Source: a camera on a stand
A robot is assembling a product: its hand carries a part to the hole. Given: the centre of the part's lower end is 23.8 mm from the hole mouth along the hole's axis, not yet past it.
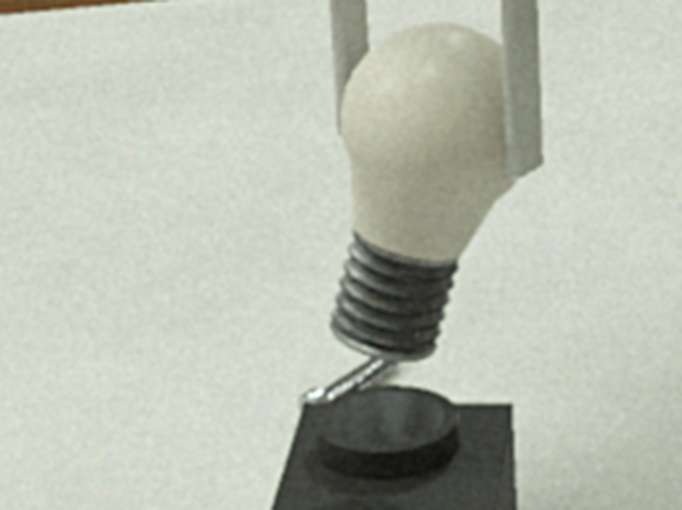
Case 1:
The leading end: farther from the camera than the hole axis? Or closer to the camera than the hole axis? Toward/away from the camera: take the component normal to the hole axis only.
closer
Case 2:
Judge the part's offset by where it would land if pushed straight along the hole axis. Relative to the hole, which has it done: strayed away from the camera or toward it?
toward
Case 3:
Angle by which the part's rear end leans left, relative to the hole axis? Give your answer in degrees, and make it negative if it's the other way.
-17
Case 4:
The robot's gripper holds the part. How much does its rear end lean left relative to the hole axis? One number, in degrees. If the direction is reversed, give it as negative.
-17
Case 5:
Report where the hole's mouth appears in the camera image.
(386, 417)
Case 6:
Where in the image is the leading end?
(381, 339)
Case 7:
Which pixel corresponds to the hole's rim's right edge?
(443, 413)
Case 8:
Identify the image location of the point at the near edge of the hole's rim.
(387, 444)
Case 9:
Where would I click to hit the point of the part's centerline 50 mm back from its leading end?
(435, 137)
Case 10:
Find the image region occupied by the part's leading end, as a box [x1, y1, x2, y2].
[331, 316, 431, 363]
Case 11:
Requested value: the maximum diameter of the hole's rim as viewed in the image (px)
115 px
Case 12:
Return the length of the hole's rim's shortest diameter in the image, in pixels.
53 px
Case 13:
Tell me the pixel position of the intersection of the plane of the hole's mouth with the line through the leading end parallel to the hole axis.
(387, 432)
